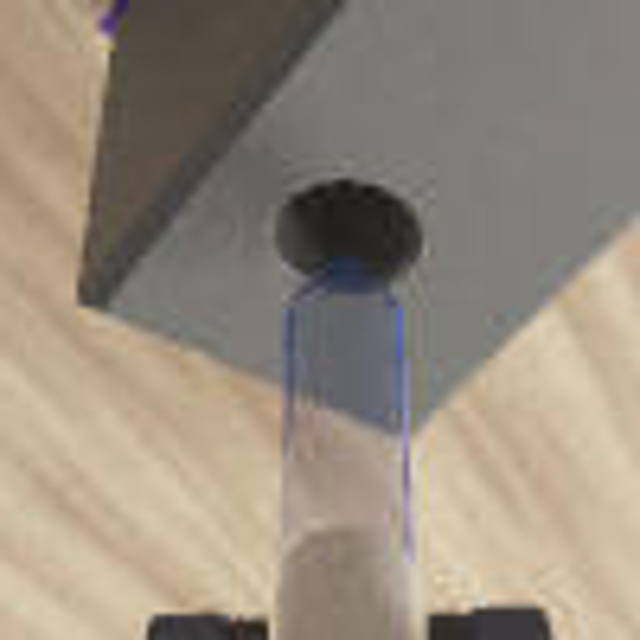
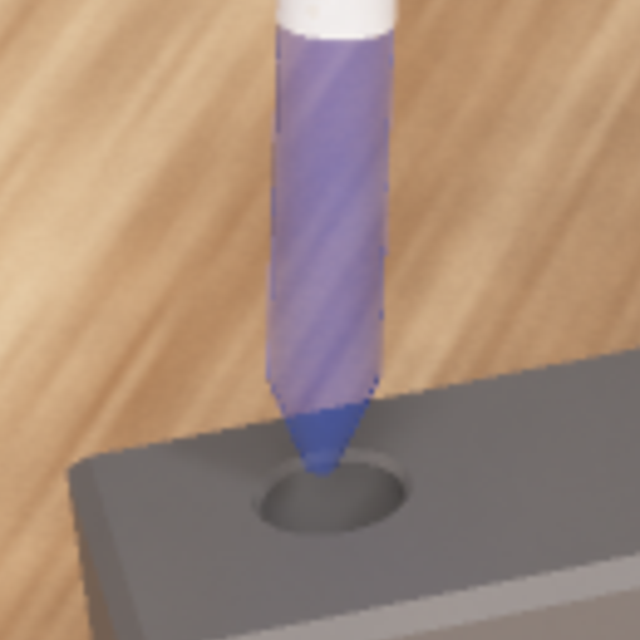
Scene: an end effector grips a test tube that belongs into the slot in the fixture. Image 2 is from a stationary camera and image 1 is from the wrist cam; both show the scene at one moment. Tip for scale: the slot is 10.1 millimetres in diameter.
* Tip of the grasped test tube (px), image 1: [343, 268]
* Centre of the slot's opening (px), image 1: [343, 239]
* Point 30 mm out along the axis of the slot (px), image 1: [346, 566]
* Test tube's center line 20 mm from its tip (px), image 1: [345, 435]
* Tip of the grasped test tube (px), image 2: [320, 469]
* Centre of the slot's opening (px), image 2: [331, 491]
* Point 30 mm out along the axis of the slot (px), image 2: [284, 121]
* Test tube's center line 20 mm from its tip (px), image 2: [329, 206]
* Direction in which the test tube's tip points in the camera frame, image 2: [-0.07, 0.94, 0.34]
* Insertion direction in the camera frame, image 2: [0.06, 0.88, 0.48]
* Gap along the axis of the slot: 2.3 mm
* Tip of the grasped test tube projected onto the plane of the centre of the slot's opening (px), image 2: [323, 496]
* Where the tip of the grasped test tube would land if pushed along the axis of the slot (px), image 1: [343, 247]

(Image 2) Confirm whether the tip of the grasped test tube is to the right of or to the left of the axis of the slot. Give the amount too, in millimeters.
Left, 0.6 mm

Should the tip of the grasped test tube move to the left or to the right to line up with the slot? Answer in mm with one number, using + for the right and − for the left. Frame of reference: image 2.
+0.6

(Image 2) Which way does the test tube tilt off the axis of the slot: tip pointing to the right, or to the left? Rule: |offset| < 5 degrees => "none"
Left

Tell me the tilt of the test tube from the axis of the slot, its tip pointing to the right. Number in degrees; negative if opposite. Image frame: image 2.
-9

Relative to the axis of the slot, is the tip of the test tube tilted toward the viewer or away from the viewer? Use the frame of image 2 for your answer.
Toward

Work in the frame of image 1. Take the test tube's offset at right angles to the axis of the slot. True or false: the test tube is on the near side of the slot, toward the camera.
False

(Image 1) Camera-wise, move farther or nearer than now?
Nearer
